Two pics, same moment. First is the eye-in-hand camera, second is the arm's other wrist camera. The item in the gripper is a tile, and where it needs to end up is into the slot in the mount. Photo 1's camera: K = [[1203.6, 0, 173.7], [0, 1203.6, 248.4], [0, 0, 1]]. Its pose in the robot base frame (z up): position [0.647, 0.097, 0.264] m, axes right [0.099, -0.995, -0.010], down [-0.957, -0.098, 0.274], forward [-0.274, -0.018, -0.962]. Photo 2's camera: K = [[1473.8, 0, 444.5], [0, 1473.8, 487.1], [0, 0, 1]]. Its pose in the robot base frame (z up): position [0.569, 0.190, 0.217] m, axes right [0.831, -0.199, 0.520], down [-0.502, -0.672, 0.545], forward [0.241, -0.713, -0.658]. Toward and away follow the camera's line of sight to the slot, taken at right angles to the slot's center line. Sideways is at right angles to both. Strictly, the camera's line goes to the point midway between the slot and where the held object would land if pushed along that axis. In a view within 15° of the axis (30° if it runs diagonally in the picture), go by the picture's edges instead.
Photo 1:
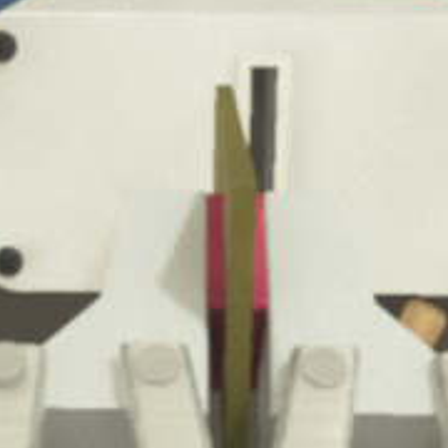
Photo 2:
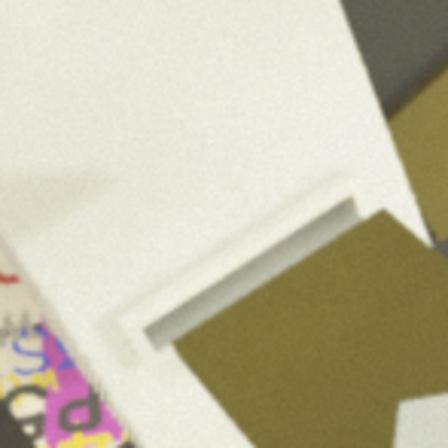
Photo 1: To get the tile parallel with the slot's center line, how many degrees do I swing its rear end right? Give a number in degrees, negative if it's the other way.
0.0
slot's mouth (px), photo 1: (262, 161)
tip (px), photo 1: (220, 179)
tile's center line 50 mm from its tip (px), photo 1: (232, 275)
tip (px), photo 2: (281, 280)
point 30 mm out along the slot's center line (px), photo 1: (274, 205)
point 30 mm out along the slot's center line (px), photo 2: (370, 392)
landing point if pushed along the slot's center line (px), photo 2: (232, 231)
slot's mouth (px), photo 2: (255, 273)
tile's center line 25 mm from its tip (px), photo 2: (387, 387)
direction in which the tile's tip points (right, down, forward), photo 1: [0.01, -0.27, 0.96]
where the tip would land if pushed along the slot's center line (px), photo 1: (218, 162)
